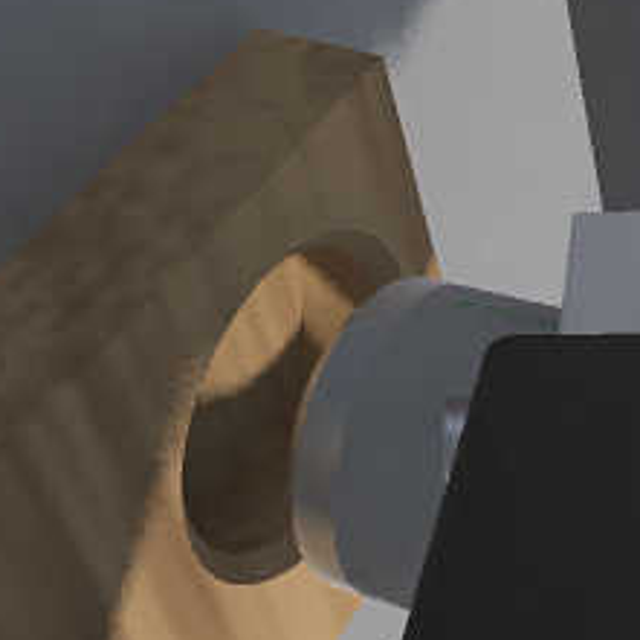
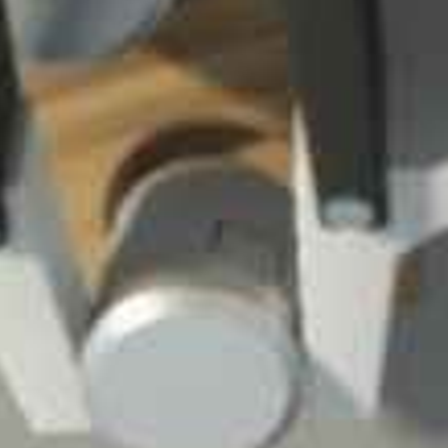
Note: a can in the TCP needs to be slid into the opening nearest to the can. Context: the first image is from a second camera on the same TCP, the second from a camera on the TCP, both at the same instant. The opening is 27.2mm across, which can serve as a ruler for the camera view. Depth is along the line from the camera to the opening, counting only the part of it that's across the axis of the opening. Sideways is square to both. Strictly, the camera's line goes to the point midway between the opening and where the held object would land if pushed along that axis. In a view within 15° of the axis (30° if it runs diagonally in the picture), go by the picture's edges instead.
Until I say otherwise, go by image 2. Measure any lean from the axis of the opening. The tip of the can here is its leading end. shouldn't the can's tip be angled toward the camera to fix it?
no
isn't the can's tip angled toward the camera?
yes
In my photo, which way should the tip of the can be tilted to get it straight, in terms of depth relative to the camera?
Away from the camera
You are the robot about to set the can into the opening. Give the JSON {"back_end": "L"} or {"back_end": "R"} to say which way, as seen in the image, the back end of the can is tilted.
{"back_end": "R"}
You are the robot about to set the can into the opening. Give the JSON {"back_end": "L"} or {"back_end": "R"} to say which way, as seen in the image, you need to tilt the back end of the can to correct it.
{"back_end": "L"}
